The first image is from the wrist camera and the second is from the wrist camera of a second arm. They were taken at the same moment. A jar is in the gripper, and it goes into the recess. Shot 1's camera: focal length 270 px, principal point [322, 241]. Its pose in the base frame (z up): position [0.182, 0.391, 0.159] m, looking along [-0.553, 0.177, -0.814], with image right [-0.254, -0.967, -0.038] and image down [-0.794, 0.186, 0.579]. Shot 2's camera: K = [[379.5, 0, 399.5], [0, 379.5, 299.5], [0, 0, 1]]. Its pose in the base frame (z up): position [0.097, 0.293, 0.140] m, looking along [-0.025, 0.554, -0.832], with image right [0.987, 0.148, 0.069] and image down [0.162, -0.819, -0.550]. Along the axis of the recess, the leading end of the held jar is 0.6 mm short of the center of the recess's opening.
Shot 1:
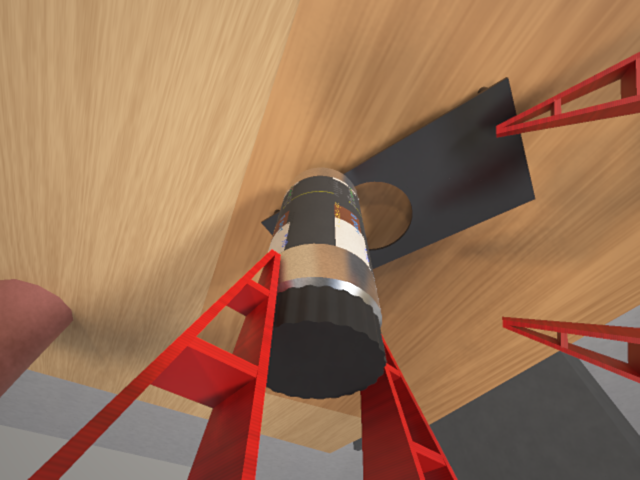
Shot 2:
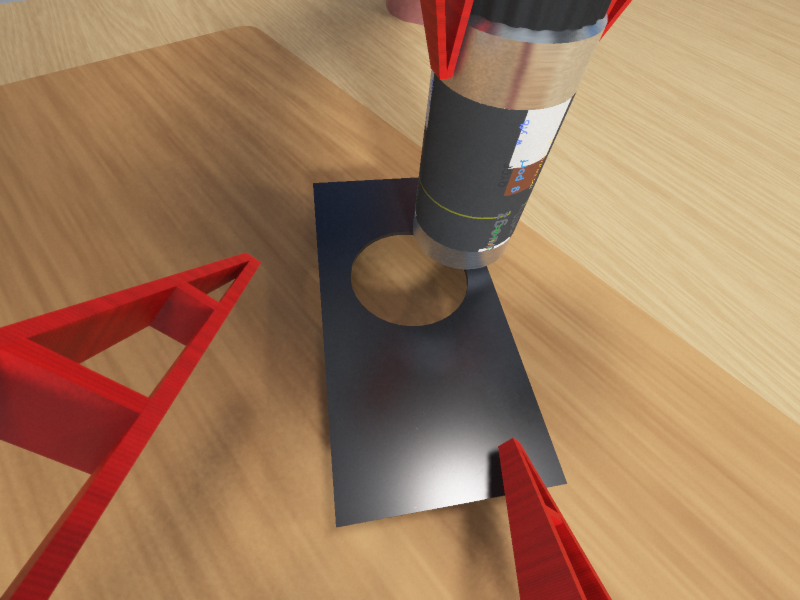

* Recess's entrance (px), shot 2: [409, 274]
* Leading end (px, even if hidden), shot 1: [321, 201]
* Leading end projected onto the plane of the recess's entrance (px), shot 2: [459, 234]
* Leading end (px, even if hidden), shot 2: [459, 234]
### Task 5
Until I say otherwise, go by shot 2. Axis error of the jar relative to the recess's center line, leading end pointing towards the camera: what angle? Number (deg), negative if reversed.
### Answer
-1
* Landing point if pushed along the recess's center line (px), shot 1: [321, 201]
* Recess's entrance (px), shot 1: [371, 219]
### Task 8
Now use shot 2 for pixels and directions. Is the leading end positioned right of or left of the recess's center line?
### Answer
Right
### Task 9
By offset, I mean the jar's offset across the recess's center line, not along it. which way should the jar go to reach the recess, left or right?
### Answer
left
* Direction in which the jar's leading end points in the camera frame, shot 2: [-0.05, 0.54, 0.84]
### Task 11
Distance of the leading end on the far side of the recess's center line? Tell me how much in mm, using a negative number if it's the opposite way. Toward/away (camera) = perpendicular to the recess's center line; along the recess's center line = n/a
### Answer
28.0
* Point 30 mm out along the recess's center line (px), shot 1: [378, 248]
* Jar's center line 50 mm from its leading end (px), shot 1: [319, 255]
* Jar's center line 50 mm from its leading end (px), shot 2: [487, 132]
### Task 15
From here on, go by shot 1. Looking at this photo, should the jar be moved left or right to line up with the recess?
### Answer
It should be moved right.
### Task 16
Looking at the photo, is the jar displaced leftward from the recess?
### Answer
Yes
